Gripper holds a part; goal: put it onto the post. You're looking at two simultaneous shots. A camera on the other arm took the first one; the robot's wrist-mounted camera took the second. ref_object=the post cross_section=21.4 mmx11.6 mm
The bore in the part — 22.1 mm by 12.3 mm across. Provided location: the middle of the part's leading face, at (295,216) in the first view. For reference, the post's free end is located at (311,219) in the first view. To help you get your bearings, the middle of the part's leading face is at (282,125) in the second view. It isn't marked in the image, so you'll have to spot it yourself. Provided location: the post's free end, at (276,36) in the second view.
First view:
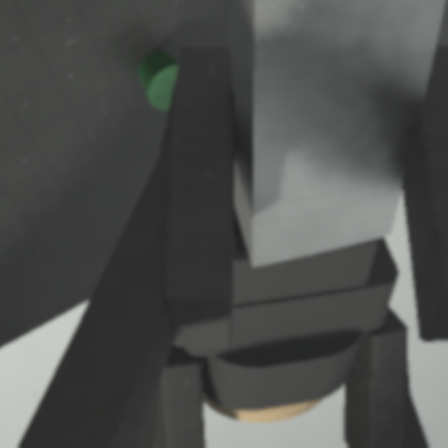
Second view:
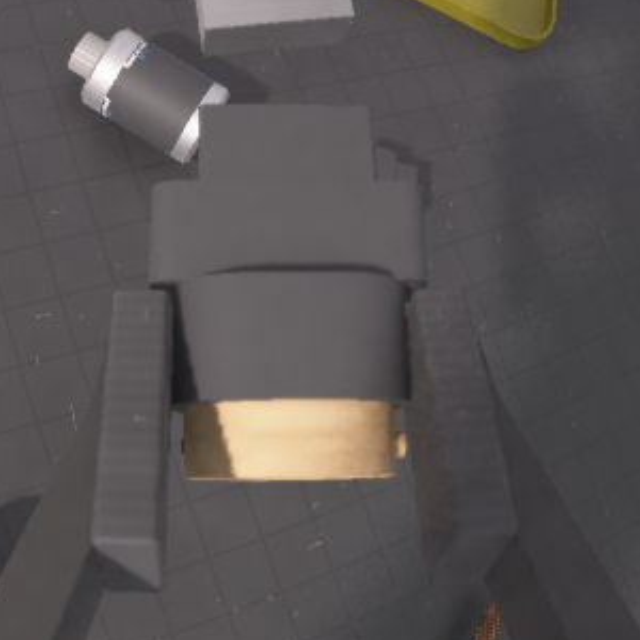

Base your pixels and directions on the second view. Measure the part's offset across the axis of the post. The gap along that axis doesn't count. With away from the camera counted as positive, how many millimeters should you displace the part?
-7.8 mm
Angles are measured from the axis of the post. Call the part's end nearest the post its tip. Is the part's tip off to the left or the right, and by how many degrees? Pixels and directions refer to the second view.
The right, 6°
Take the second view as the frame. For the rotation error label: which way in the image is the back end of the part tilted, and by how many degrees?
Left, 6°
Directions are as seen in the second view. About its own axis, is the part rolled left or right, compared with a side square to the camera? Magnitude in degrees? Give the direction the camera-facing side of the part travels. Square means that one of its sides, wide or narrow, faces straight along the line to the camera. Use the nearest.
5° right
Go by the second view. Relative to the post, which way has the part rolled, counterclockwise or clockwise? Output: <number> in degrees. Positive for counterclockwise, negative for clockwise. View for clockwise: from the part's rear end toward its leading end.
+1
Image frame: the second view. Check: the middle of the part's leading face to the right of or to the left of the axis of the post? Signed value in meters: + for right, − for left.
-0.0011
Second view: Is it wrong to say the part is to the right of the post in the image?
Yes
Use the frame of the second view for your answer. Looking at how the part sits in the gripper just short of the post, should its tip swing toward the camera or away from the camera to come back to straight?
Its tip should swing 10° toward the camera.
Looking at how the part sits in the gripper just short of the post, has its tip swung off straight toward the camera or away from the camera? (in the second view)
Its tip has swung 10° away from the camera.
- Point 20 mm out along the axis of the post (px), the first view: (305,279)
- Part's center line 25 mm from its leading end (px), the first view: (279,304)
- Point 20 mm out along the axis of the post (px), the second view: (295,168)
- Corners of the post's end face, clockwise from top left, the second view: (204,29), (354,15), (340,43), (202,56)
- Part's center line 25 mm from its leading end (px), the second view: (287,285)
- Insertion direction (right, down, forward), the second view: [-0.11, -0.98, 0.19]
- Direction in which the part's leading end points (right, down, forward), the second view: [0.01, -0.94, 0.34]
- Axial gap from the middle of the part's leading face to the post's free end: 0.0115 m
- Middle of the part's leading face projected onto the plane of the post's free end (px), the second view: (271,54)
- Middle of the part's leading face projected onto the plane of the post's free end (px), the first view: (298,178)
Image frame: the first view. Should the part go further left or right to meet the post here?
right
